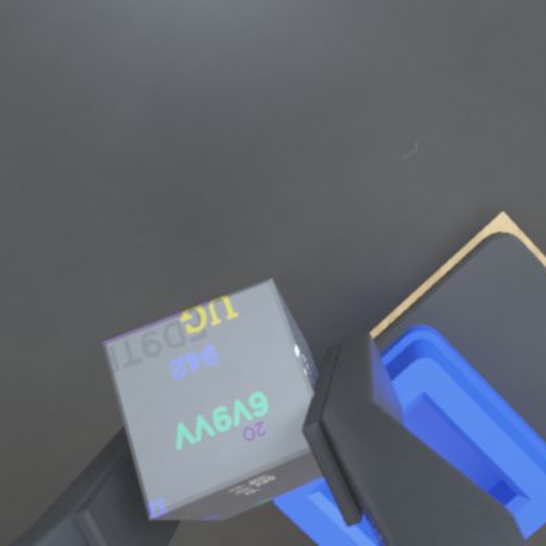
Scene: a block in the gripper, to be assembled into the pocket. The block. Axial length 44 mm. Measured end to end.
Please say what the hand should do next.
Swing the block's back end 4° right and 31° away from the camera, pivoting on its tip. Twist it 21° counterclockwise, as seen from its back end. Move the block 33.7 mm right and 24.5 mm away from the camera. Then slide it straight in.
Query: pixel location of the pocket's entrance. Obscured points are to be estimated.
[419, 497]
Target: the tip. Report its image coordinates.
[267, 428]
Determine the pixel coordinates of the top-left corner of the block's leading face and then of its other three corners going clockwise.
[190, 394], [305, 348], [347, 463], [226, 515]
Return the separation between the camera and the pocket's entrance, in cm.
18.1 cm
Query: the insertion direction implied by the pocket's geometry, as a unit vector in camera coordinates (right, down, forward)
[-0.03, -0.17, 0.98]
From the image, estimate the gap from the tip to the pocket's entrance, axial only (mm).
22.1 mm
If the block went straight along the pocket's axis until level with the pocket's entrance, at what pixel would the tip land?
[283, 385]
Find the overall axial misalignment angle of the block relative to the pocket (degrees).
32°
